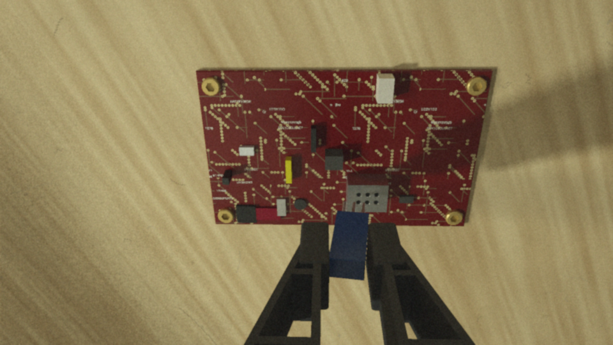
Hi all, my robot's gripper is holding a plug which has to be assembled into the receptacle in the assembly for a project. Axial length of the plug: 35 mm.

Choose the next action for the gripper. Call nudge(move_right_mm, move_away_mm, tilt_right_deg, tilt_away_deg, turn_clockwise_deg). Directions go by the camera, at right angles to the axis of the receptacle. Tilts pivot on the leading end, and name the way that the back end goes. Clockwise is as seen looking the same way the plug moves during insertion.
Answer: nudge(5.5, 2.1, 8, -1, 0)
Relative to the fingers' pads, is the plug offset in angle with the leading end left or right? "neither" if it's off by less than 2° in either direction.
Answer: right
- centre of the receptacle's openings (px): (367, 198)
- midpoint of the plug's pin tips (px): (354, 207)
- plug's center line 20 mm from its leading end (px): (350, 240)
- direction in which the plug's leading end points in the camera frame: [0.16, -0.50, 0.85]
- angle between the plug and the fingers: 8°
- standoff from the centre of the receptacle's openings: 8.0 mm
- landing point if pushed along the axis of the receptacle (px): (353, 196)
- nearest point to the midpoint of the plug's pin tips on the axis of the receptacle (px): (369, 209)
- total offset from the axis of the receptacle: 5.9 mm
